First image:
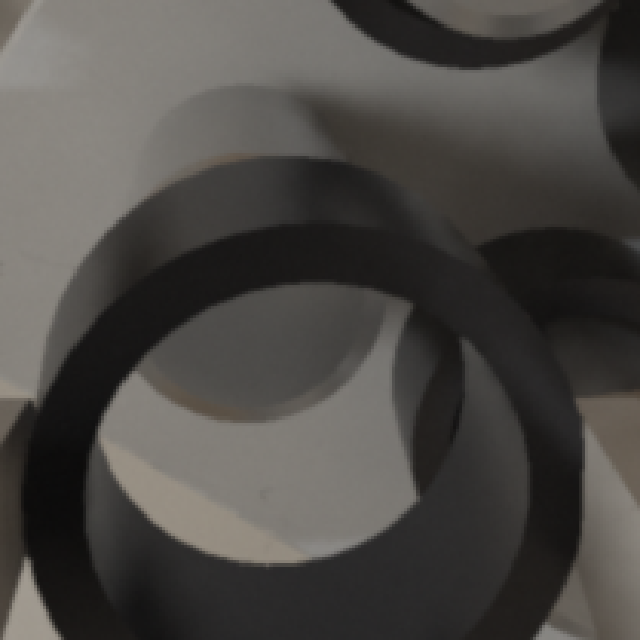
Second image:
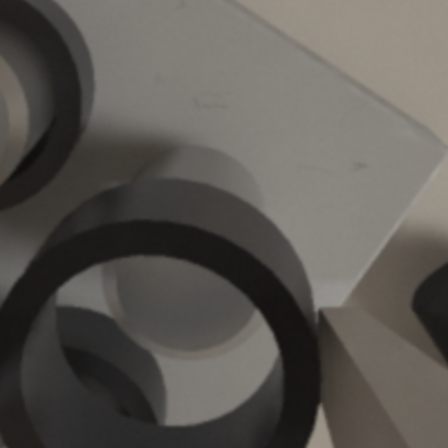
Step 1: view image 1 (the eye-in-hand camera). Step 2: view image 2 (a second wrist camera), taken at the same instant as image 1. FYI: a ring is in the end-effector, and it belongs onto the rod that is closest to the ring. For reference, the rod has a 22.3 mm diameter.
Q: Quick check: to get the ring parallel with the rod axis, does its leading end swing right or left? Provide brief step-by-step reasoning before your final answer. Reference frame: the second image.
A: Leading end at (168, 319)
10 mm back along its center line: (159, 352)
If it were straight, that would be at (164, 352)
The difference has a component of 5.3 px left
At about 9.79 px/mm, that's 5.3 / 9.79 = 0.5 mm
Its tail end leans asin(0.5 / 10) = 3° that way, so its leading end points right
=> Left
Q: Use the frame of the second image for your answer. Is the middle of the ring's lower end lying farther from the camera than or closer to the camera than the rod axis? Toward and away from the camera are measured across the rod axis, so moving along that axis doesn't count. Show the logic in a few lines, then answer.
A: The second image: leading end at (168, 319), rod at (188, 282)
The first image: leading end at (281, 388), rod at (248, 297)
Let g be the gap along the axis, d the offset away from the second image's camera, and s the offset to the right in the second image
s ≈ -2.0 mm
In the second image it looks 4.2 mm out along the axis: 0.3 g + 0.95 d + 0.02 s = 4.2
In the first image it looks 6.2 mm out along the axis: 0.3 g - 0.95 d - 0.12 s = 6.2
Solving: g = 17.0 mm, d = -0.9 mm
=> Closer
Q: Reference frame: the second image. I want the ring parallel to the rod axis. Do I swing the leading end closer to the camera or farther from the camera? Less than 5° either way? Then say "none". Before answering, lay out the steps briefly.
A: Leading end at (168, 319)
10 mm back along its center line: (159, 352)
If it were straight, that would be at (164, 352)
The difference has a component of 1.1 px farther from the camera
At about 9.24 px/mm, that's 1.1 / 9.24 = 0.1 mm
Its tail end leans asin(0.1 / 10) = 1° that way, so its leading end points closer to the camera
=> none
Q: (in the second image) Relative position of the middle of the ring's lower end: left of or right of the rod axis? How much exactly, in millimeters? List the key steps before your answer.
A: Leading end at (168, 319), rod at (188, 282)
Gap along the axis ≈ 17.0 mm
Pushed straight on, it lands at (173, 274)
Its miss has a component of 16.1 px left
Scale that way ≈ 8.02 px/mm
Offset = 16.1 / 8.02 = 2.0 mm
=> 2.0 mm left
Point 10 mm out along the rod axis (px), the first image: (250, 339)
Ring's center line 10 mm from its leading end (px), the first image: (296, 445)
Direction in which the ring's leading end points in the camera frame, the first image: [-0.10, -0.16, 0.98]
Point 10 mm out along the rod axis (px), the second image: (187, 308)
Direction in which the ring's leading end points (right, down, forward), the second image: [0.10, -0.22, 0.97]
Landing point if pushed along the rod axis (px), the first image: (273, 309)
